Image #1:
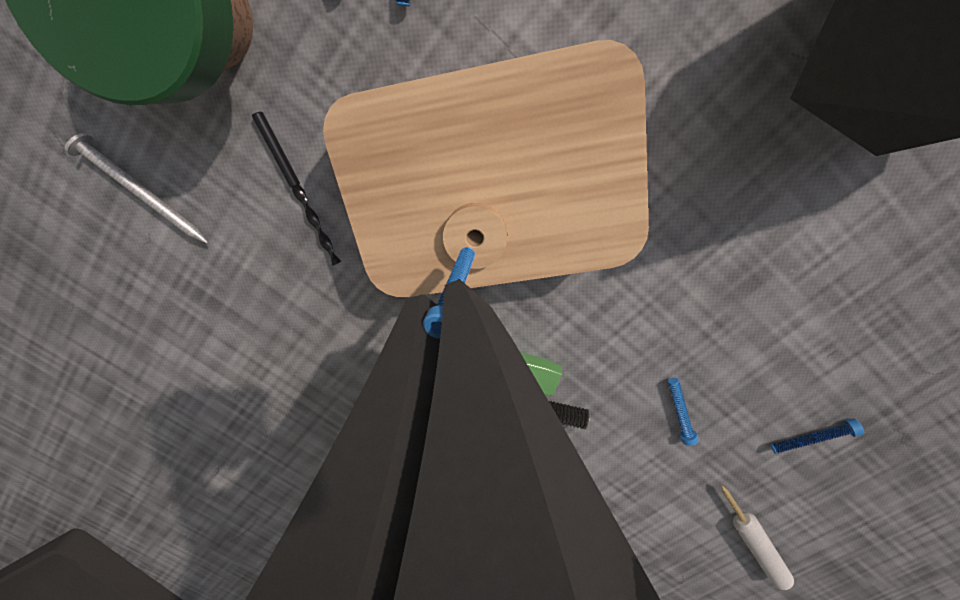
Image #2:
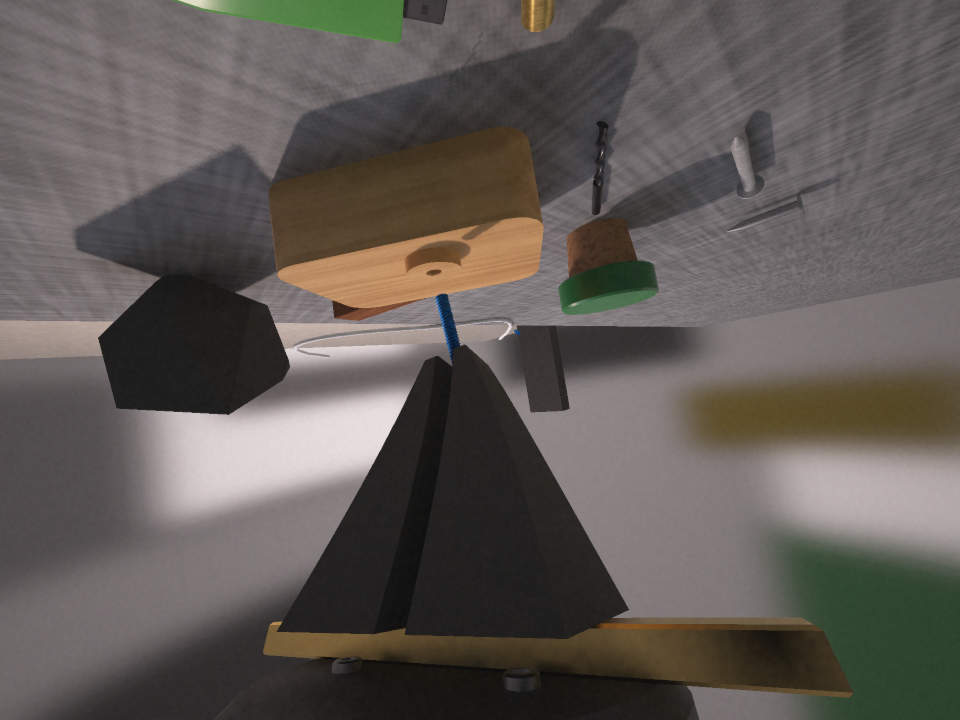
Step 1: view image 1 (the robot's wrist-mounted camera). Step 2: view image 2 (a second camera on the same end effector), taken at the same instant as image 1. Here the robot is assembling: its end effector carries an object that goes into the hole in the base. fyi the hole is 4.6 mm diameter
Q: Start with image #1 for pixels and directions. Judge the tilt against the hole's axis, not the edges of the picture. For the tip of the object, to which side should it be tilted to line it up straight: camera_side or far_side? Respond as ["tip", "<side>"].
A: ["tip", "far_side"]
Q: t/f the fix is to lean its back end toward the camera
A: true
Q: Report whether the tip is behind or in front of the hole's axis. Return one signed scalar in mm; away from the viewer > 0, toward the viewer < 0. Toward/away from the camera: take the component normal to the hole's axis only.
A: 1.5
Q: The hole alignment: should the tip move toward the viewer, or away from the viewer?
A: Toward
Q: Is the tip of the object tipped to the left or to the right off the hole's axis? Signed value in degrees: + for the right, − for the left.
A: 3
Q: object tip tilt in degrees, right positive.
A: 3
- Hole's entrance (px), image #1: [474, 238]
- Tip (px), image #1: [467, 253]
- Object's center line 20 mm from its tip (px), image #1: [449, 298]
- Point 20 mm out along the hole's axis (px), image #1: [467, 266]
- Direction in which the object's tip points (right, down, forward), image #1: [0.17, -0.57, 0.81]
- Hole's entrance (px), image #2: [434, 272]
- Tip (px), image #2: [441, 296]
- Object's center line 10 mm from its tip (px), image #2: [449, 326]
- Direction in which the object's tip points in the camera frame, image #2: [-0.25, -0.94, 0.21]
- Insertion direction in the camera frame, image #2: [-0.15, -0.99, 0.06]
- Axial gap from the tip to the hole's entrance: 7.9 mm
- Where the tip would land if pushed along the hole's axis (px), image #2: [437, 270]
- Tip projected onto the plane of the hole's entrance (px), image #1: [470, 243]
